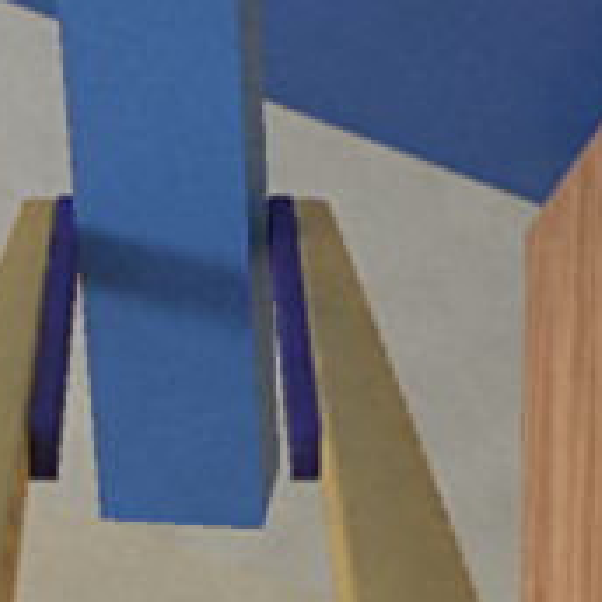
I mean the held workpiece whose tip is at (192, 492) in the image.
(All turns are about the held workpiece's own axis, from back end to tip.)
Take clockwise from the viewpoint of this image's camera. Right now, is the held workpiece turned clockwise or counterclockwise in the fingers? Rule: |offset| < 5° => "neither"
clockwise
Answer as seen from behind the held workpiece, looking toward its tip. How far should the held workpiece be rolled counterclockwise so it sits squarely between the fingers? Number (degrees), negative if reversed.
11
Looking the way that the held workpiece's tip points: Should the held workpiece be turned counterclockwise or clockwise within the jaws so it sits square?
counterclockwise
